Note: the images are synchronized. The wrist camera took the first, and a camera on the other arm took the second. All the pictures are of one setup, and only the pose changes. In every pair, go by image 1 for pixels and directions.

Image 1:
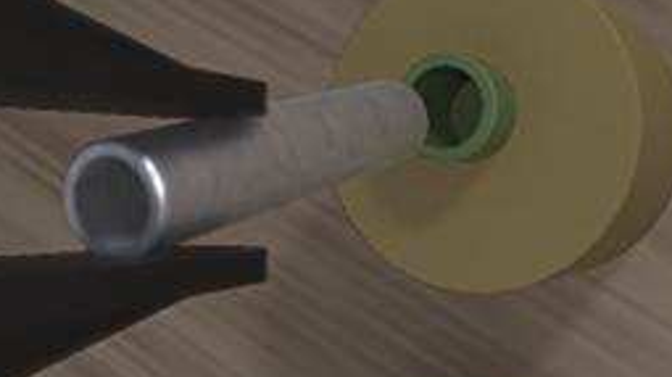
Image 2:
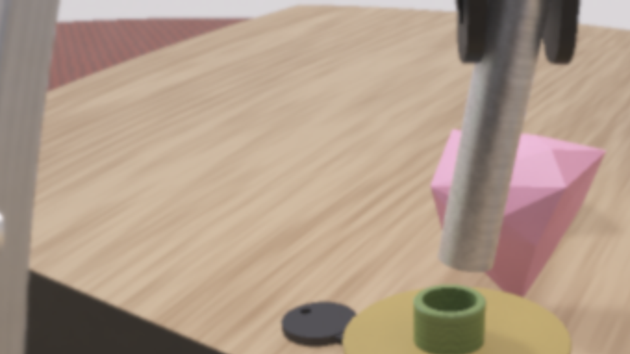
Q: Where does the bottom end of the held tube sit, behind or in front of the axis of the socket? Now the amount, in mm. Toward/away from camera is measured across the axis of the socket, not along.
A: behind, 3.7 mm
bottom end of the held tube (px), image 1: [388, 121]
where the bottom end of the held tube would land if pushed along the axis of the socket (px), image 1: [418, 125]
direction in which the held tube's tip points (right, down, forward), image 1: [0.44, -0.15, 0.88]

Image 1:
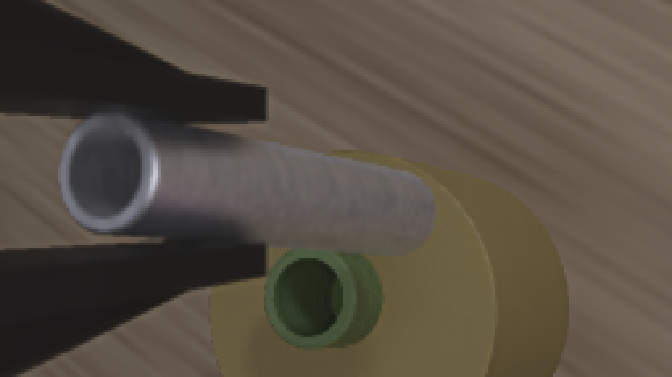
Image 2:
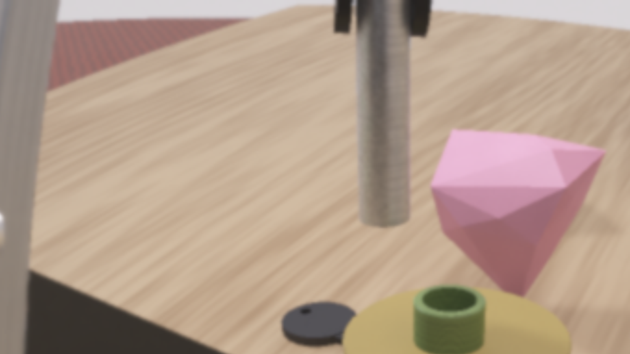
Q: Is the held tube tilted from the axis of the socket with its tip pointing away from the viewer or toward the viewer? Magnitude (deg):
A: away, 0.2°
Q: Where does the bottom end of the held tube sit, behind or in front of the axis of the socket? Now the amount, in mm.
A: in front, 20.5 mm
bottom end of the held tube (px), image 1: [396, 213]
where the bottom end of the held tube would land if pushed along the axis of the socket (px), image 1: [430, 218]
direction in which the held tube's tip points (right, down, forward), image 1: [0.47, 0.08, 0.88]

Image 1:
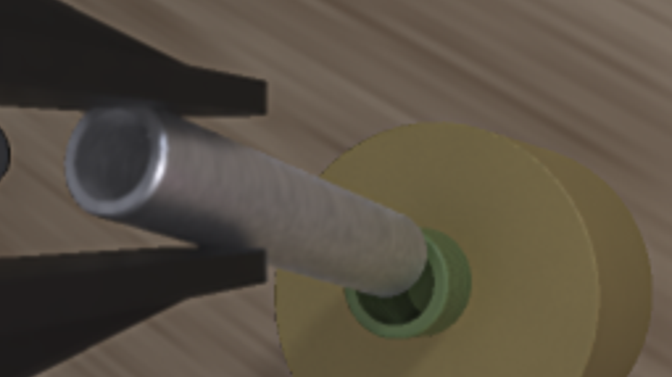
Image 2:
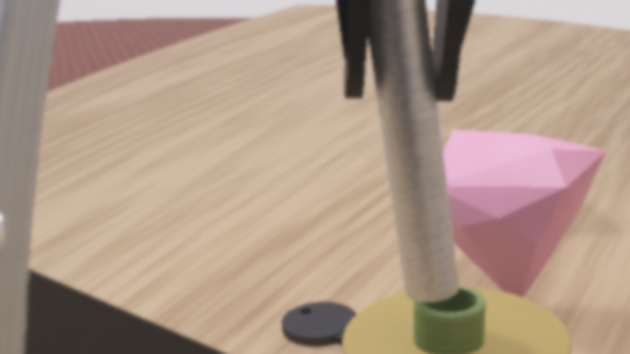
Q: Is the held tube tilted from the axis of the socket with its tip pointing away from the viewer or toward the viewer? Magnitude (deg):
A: away, 0.2°
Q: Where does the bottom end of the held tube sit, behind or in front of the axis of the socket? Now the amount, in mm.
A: in front, 0.1 mm
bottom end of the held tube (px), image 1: [387, 254]
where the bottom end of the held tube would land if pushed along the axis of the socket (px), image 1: [394, 254]
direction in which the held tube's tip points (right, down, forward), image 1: [0.44, 0.19, 0.88]
